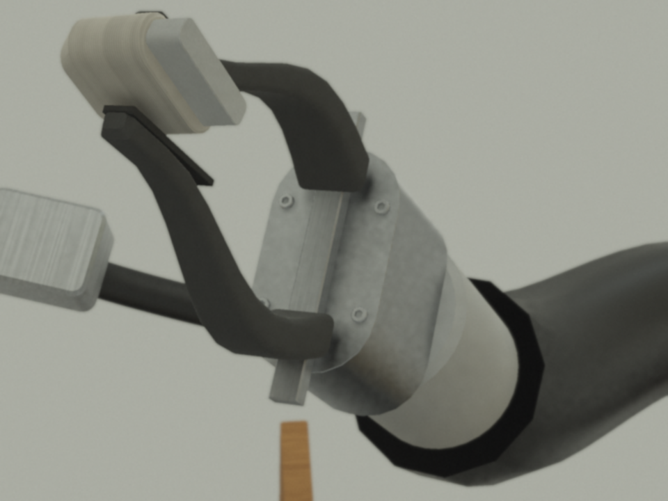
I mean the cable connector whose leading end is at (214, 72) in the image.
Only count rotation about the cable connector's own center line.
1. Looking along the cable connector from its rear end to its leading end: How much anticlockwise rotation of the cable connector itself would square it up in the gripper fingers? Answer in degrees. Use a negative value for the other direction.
-15

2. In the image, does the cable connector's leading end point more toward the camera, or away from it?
toward
